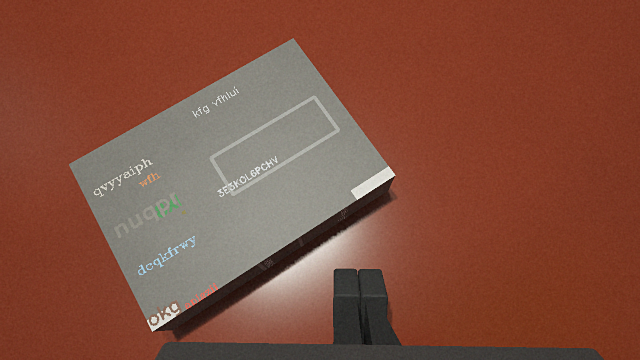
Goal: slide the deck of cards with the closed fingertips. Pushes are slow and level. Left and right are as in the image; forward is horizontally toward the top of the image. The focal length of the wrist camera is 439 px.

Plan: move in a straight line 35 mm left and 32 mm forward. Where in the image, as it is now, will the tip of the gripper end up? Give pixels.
(263, 206)

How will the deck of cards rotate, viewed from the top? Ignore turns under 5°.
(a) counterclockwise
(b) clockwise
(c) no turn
c
